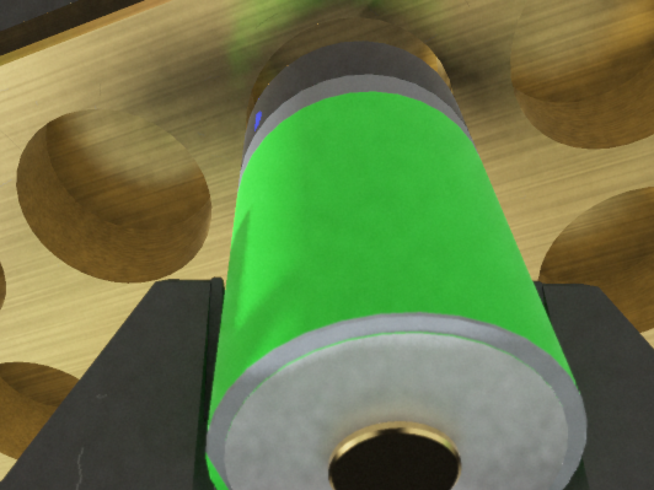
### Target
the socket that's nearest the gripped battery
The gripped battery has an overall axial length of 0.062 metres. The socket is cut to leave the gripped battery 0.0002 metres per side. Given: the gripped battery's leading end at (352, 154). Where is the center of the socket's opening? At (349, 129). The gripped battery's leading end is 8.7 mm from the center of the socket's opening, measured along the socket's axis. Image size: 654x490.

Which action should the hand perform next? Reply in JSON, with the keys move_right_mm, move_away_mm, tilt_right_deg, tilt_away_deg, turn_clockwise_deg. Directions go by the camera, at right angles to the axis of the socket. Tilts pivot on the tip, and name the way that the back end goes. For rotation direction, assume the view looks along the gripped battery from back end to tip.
{"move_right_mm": 0.0, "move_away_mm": -0.2, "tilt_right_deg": 0, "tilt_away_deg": 0, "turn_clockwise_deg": 0}
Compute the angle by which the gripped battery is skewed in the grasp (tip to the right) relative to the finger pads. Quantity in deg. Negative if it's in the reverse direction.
0
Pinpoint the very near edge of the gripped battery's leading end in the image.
(338, 42)
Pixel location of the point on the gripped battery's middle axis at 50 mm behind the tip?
(382, 379)
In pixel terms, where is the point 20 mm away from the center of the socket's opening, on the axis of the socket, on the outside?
(357, 189)
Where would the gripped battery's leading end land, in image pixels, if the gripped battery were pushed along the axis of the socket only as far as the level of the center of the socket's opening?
(349, 130)
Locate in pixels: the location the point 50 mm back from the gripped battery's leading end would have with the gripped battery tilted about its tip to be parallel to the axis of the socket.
(381, 379)
